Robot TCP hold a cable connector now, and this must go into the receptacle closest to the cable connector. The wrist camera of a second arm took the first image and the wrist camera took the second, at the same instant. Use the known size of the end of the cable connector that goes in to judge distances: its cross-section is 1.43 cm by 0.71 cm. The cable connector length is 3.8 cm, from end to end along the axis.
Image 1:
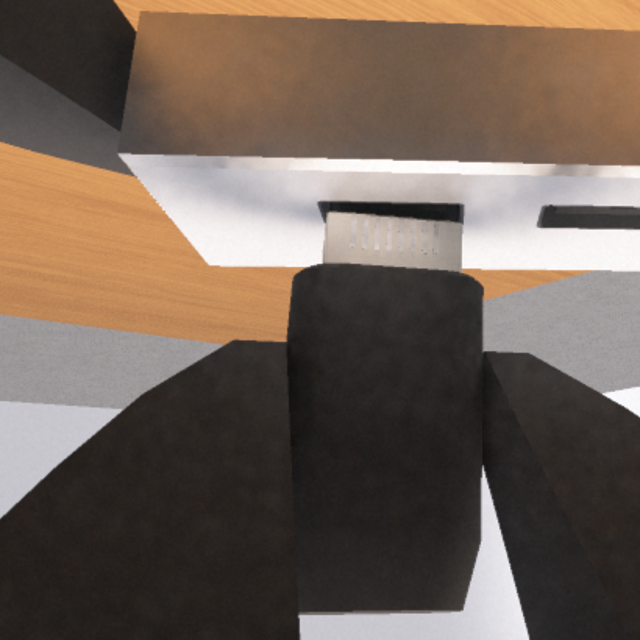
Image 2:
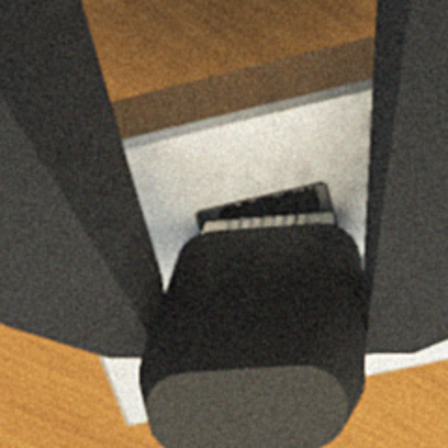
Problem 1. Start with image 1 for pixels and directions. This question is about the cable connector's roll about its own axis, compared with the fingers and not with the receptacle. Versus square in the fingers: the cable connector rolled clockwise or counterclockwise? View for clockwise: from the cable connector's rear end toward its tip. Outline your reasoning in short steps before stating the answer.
Across its tip, its midline runs from (325, 223) to (457, 233)
Square in the fingers, that would run from (326, 221) to (456, 235)
So it's rolled about 4° counterclockwise
Answer: Counterclockwise
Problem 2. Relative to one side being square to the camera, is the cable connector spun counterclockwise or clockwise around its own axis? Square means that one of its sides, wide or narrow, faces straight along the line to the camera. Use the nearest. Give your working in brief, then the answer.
Across its tip, its midline runs from (325, 223) to (457, 233)
Square to the camera, that would run from (325, 225) to (458, 231)
So it's rolled about 5° clockwise
Answer: Clockwise
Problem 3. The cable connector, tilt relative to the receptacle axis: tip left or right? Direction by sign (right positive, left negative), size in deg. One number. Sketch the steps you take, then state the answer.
Tip at (392, 228)
30 mm back along its center line: (376, 518)
If it were straight, that would be at (379, 520)
The difference has a component of 3.0 px left
At about 10.51 px/mm, that's 3.0 / 10.51 = 0.3 mm
Its rear end leans asin(0.3 / 30) = 1° that way, so its tip points right
Answer: 1
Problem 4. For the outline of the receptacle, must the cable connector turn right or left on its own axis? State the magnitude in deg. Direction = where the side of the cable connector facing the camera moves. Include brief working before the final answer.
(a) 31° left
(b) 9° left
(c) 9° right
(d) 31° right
Across its tip, its midline runs from (325, 223) to (457, 233)
Matched to the receptacle, that would run from (325, 227) to (458, 229)
So it's rolled about 9° right
Answer: b
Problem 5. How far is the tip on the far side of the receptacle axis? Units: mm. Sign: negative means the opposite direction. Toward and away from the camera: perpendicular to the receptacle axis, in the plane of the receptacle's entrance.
1.9
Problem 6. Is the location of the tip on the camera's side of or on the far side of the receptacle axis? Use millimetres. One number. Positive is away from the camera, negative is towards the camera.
1.9
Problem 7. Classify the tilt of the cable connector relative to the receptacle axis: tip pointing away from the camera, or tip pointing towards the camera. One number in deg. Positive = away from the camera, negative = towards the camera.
5
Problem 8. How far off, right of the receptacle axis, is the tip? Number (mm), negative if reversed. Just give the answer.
0.0
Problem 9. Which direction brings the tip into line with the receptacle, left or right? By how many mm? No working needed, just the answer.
0.0 mm
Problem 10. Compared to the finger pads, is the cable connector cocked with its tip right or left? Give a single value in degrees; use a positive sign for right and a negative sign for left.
1
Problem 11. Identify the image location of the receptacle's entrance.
(392, 214)
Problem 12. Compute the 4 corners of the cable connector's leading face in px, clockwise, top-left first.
(327, 210), (463, 221), (452, 245), (323, 235)
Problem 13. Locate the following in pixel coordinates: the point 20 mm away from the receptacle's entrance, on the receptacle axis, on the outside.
(384, 403)
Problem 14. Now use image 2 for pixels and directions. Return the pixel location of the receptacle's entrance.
(268, 227)
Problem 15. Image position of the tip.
(272, 246)
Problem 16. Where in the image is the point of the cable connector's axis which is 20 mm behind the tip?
(260, 321)
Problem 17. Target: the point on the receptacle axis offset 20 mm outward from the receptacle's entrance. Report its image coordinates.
(262, 315)
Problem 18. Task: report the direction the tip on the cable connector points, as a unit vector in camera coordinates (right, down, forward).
[0.03, -0.47, 0.88]
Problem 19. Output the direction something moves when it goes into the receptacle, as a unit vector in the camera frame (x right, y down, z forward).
[0.01, -0.55, 0.84]
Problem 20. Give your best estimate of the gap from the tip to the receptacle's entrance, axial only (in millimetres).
1.0
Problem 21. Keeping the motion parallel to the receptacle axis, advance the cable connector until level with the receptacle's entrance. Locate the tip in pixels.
(272, 242)
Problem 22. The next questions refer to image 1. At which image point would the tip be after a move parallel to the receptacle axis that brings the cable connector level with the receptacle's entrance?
(393, 219)
